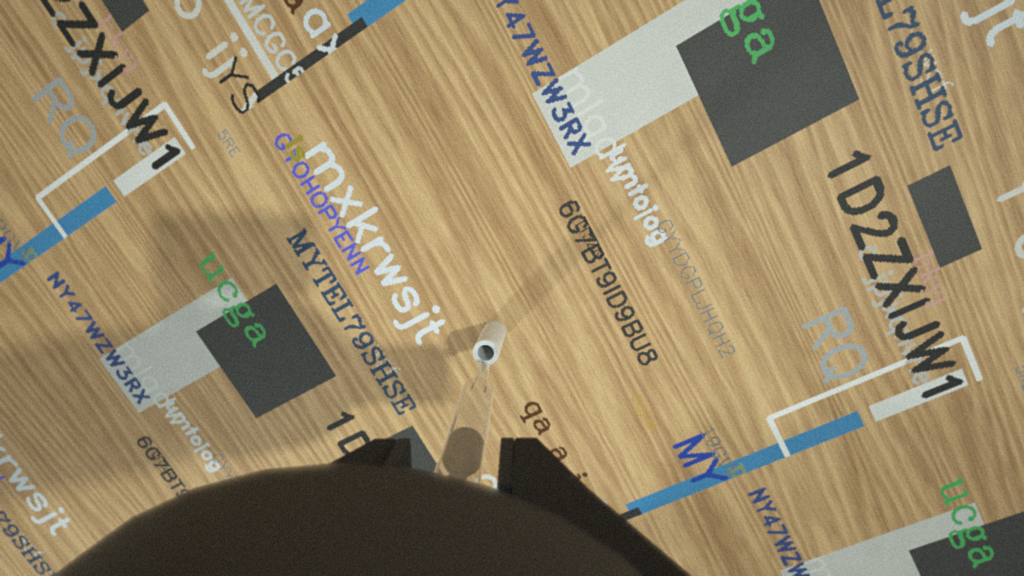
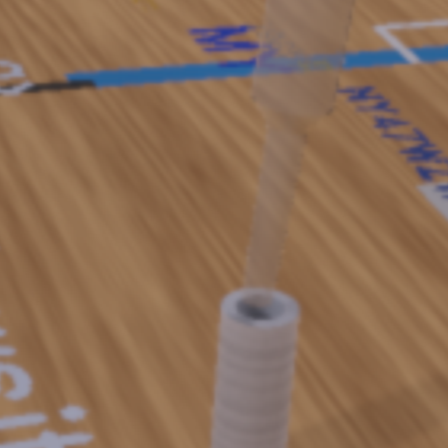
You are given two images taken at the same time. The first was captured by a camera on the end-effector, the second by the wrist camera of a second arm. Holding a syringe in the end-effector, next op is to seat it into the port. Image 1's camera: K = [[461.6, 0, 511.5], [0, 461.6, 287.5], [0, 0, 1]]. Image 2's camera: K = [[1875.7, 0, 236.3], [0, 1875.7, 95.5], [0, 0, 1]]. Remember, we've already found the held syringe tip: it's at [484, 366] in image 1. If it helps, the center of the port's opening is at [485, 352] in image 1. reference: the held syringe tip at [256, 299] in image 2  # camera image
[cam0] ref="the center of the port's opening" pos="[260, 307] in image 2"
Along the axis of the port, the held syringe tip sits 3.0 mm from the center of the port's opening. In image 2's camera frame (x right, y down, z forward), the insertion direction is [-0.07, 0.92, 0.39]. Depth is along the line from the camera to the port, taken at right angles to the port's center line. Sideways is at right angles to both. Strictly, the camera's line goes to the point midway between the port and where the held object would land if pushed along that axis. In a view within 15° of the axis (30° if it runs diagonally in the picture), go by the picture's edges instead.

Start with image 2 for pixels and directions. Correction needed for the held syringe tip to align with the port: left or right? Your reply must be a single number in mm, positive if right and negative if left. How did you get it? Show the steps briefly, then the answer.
Leading end at [256, 299], port at [260, 307]
Gap along the axis ≈ 3.0 mm
Pushed straight in, it lands at [254, 323]
Its miss has a component of 4.8 px left
Scale that way ≈ 8.92 px/mm
Offset = 4.8 / 8.92 = 0.5 mm
Final answer: +0.5
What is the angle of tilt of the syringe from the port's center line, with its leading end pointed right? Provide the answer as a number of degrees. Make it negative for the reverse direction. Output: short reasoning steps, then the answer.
Leading end at [256, 299]
30 mm back along its center line: [302, 44]
If it were straight, that would be at [277, 48]
The difference has a component of 25.2 px right
At about 9.54 px/mm, that's 25.2 / 9.54 = 2.6 mm
Its tail end leans asin(2.6 / 30) = 5° that way, so its leading end points left
Final answer: -5
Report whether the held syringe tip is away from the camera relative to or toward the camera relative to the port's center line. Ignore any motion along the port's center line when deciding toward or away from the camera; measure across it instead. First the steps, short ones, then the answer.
Image 2: leading end at [256, 299], port at [260, 307]
Image 1: leading end at [484, 366], port at [485, 352]
Let g be the gap along the axis, d the offset away from image 2's camera, and s the offset to the right in image 2
s ≈ -0.5 mm
In image 2 it looks 0.8 mm out along the axis: 0.87 g + 0.49 d = 0.8
In image 1 it looks 4.3 mm out along the axis: 0.38 g - 0.81 d - 0.44 s = 4.3
Solving: g = 3.0 mm, d = -3.6 mm
Final answer: Toward
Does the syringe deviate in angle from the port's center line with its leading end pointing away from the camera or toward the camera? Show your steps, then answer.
Leading end at [256, 299]
30 mm back along its center line: [302, 44]
If it were straight, that would be at [277, 48]
The difference has a component of 7.4 px away from the camera
At about 3.51 px/mm, that's 7.4 / 3.51 = 2.1 mm
Its tail end leans asin(2.1 / 30) = 4° that way, so its leading end points toward the camera
Final answer: Toward
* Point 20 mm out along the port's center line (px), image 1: [475, 376]
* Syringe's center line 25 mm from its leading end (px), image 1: [477, 394]
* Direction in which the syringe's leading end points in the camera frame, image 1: [0.01, -0.14, 0.99]
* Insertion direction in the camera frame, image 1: [0.09, -0.22, 0.97]
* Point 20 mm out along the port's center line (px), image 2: [274, 147]
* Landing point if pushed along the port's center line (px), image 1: [485, 362]
